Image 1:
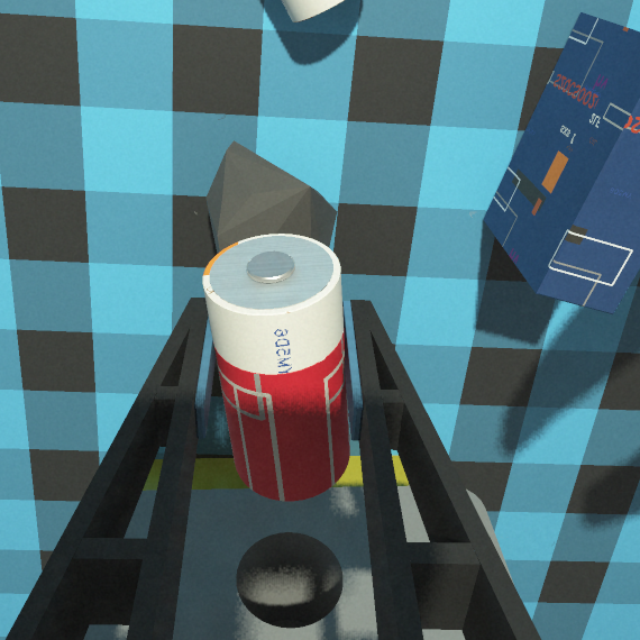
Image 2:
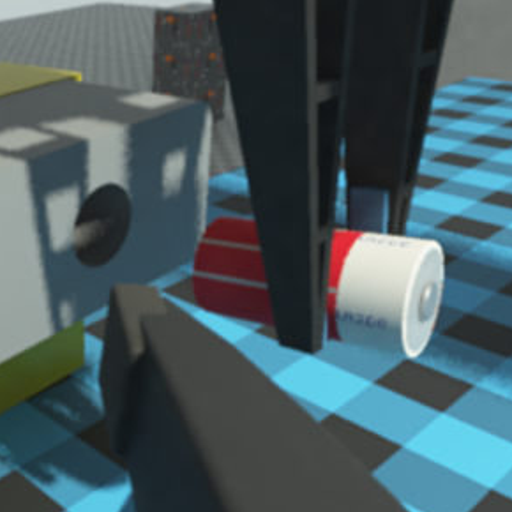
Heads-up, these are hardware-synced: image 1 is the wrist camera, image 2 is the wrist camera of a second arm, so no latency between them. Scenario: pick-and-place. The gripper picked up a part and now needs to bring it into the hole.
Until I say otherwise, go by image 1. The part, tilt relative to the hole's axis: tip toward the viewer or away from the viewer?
away

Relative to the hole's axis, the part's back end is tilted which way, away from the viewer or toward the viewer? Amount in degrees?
7 degrees toward

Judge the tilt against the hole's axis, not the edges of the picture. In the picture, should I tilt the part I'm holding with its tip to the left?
Yes

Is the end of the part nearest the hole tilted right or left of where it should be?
right

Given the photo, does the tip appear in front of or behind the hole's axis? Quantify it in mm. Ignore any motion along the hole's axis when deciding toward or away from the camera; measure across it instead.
0.0 mm
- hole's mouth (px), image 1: [289, 576]
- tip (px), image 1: [292, 451]
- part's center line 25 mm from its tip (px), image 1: [282, 368]
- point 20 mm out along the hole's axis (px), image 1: [290, 517]
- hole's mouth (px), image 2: [102, 225]
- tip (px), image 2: [216, 264]
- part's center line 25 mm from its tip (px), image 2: [311, 280]
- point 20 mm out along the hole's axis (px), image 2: [156, 243]
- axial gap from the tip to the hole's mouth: 39.9 mm
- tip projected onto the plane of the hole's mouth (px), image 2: [102, 226]
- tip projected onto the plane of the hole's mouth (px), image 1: [289, 576]
